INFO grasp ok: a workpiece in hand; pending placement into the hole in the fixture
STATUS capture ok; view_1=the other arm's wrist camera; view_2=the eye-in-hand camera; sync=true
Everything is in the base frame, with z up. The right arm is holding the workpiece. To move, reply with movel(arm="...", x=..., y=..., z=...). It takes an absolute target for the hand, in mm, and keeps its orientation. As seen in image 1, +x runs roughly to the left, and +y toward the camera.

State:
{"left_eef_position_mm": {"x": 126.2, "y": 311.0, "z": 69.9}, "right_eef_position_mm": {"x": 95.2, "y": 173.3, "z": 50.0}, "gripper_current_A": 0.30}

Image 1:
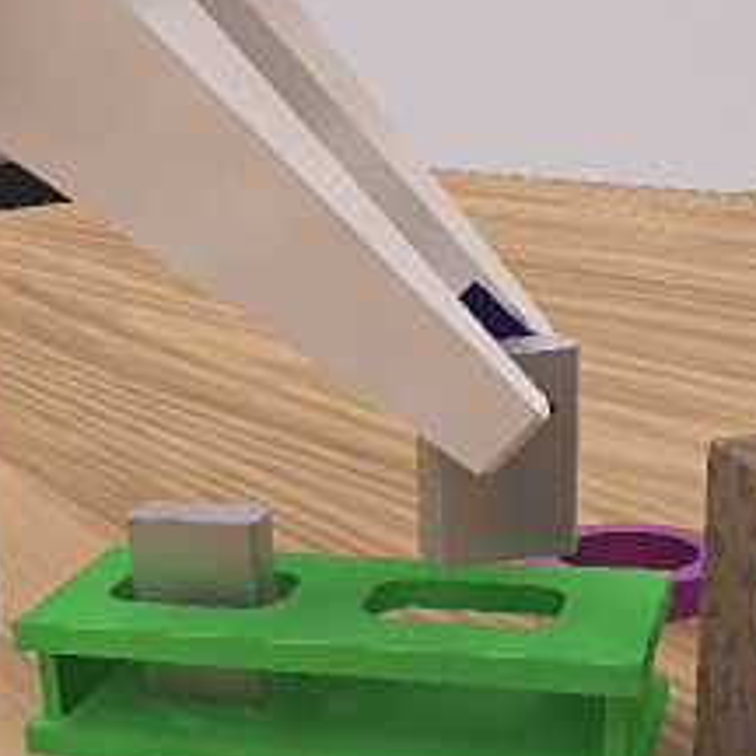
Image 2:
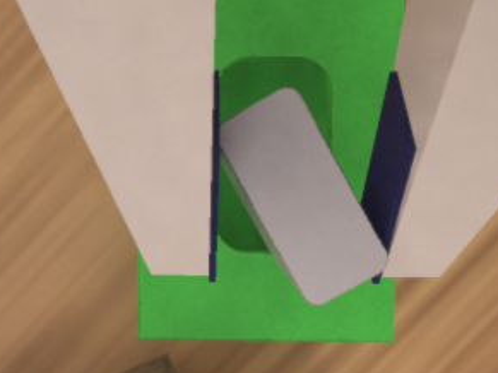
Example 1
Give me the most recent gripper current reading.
0.30 A
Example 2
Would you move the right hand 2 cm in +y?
movel(arm="right", x=95.2, y=193.3, z=50.0)
